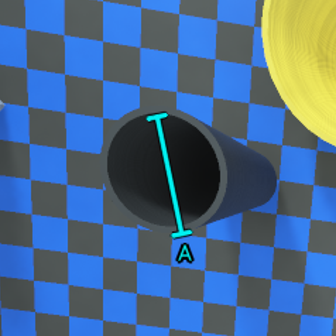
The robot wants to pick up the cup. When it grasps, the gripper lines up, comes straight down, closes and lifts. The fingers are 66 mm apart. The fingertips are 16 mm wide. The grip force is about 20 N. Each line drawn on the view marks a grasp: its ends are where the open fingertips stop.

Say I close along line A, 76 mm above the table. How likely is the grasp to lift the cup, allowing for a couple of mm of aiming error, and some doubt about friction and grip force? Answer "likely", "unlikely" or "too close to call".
likely
